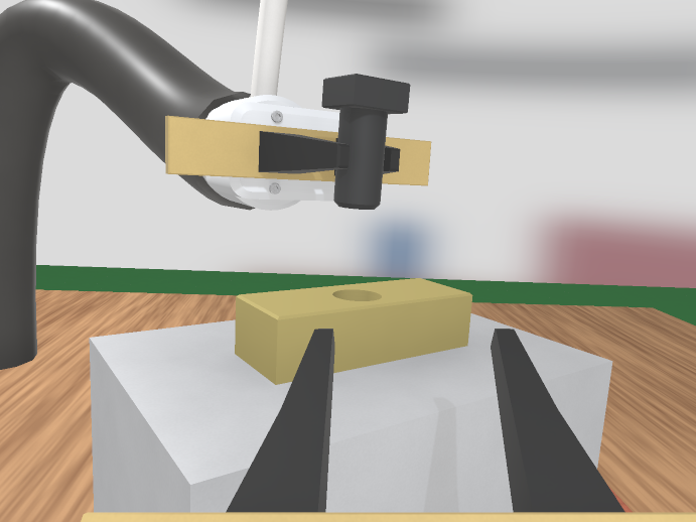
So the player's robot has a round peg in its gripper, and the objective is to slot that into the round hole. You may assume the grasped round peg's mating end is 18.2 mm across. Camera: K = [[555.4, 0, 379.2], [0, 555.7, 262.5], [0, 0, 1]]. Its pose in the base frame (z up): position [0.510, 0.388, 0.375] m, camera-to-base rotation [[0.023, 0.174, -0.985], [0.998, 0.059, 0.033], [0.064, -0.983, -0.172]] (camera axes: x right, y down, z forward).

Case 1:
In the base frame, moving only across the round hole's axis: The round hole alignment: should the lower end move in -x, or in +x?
-x
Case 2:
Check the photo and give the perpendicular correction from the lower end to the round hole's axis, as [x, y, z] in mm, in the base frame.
[-9.9, 2.2, 0.0]
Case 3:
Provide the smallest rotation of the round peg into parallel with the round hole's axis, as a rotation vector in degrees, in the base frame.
[1, 0, 0]
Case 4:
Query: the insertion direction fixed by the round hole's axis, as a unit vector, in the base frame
[0.00, 0.00, -1.00]
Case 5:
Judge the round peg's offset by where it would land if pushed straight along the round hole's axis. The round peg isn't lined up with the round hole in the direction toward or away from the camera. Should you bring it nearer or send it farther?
Farther
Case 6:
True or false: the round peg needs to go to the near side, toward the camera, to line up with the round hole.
False
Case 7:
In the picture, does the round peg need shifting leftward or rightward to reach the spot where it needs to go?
It needs shifting rightward.
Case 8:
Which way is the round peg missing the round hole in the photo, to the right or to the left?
It's missing it to the left.
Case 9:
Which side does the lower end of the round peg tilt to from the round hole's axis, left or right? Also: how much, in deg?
1° left
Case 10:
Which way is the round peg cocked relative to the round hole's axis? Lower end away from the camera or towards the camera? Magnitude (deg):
0°
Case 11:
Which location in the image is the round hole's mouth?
(357, 295)
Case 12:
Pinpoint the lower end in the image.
(356, 207)
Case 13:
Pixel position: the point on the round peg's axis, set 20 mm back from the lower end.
(360, 155)
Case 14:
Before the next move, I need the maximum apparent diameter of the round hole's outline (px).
49
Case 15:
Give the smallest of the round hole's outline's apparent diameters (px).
11
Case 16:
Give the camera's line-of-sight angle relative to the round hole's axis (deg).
77
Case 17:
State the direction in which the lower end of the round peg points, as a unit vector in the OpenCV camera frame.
[-0.08, 0.98, 0.18]
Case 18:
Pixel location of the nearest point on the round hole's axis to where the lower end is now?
(362, 206)
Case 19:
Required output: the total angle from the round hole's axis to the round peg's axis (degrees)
1
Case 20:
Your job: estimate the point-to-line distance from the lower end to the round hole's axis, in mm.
10.2
